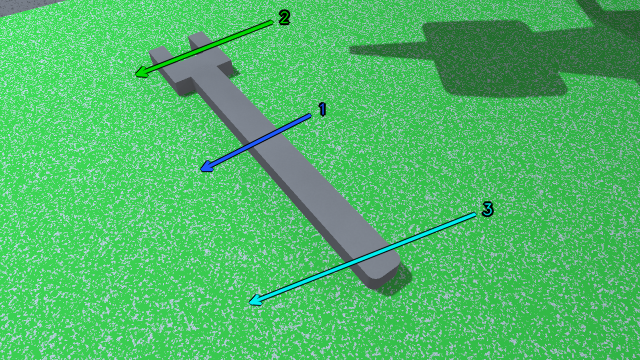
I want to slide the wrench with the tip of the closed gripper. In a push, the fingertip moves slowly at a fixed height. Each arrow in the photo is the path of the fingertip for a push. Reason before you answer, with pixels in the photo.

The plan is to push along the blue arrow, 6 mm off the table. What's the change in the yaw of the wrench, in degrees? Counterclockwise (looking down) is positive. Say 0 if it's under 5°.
Center of mass: (251, 127)
Path: (309, 115) to (202, 169)
Looking along the push, its line passes 13 mm left of the center of mass.
Pushing on the left turns it clockwise.
Answer: -27
